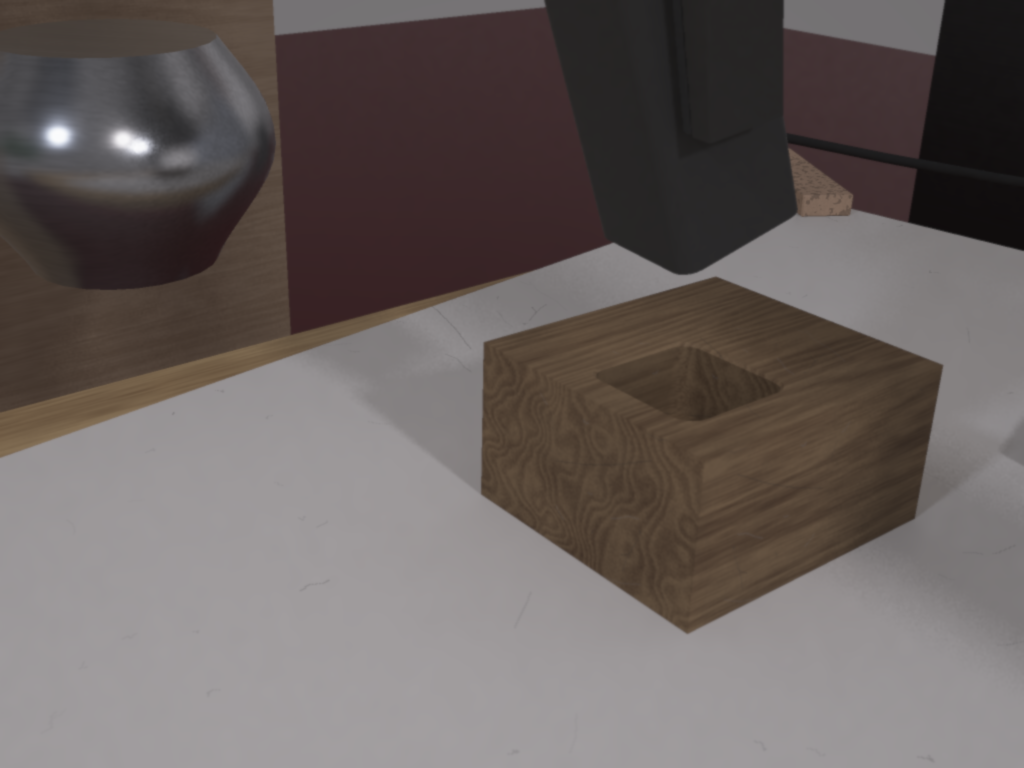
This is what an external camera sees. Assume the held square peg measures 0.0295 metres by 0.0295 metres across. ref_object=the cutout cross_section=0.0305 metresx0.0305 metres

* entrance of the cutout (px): (687, 378)
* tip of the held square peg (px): (698, 221)
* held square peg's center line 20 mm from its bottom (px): (679, 129)
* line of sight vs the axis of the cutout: 66°
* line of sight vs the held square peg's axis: 61°
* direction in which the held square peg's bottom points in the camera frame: [0.26, 0.79, 0.55]
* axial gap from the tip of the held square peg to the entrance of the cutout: 37.8 mm
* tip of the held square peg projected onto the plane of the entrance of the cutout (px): (682, 395)
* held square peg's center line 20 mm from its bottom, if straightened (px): (707, 120)
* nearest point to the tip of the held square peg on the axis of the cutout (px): (703, 209)
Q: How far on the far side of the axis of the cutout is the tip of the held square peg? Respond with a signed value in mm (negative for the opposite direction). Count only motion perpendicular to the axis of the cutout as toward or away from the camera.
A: -8.8
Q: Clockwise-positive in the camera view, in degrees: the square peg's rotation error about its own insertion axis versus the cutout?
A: 8°
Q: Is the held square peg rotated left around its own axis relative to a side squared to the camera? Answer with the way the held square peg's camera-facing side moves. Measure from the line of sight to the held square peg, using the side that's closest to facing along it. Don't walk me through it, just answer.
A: no
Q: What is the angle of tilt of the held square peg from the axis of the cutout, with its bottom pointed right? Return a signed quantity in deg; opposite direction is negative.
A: +15
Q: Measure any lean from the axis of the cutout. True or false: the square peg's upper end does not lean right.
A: true
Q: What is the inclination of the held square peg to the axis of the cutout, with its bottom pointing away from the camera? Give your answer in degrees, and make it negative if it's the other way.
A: +13
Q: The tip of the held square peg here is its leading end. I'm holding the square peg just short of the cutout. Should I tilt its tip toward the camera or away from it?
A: Toward the camera.
